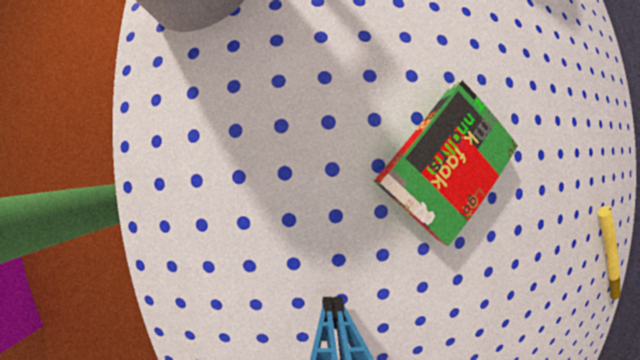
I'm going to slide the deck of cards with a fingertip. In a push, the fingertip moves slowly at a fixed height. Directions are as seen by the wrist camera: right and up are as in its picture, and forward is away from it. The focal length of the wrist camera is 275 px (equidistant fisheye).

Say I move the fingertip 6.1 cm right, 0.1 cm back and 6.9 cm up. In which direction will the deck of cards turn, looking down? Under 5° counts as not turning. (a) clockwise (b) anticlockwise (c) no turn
c
